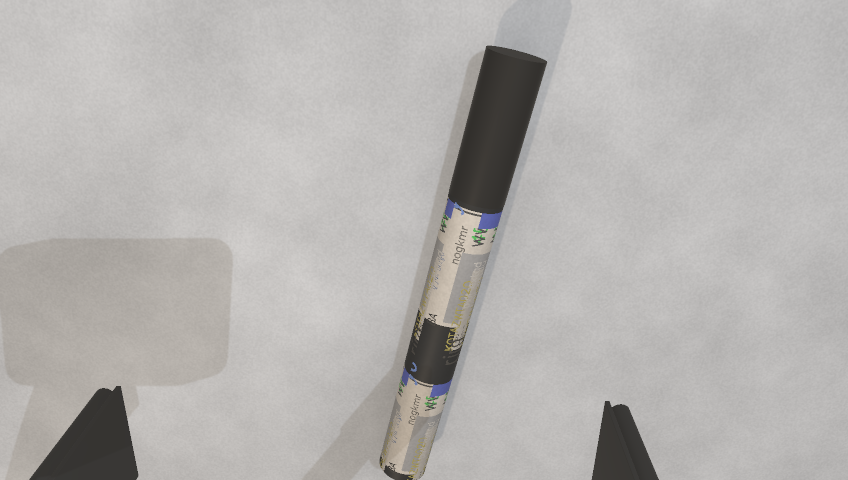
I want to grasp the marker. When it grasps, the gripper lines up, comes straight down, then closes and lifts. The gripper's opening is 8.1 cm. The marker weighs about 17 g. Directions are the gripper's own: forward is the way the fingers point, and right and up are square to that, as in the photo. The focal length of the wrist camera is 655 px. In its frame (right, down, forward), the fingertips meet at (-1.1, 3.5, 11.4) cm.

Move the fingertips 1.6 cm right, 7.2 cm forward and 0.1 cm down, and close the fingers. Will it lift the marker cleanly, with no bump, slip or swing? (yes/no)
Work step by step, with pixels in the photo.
Open fingertips: (301, 259) and (596, 268)
Their height above the table: 2.0 cm
Way in: clear.
Between the pads: nothing. They close 0.3 cm short of it.
Answer: no
